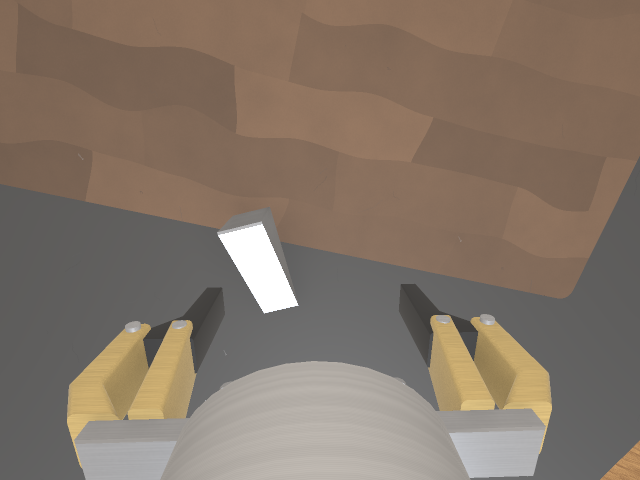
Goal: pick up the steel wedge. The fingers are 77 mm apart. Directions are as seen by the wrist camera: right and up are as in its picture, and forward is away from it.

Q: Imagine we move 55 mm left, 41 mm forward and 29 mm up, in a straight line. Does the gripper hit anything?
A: No

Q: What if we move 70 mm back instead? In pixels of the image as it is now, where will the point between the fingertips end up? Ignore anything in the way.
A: [305, 355]

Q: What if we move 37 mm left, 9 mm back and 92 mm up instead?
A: [222, 78]
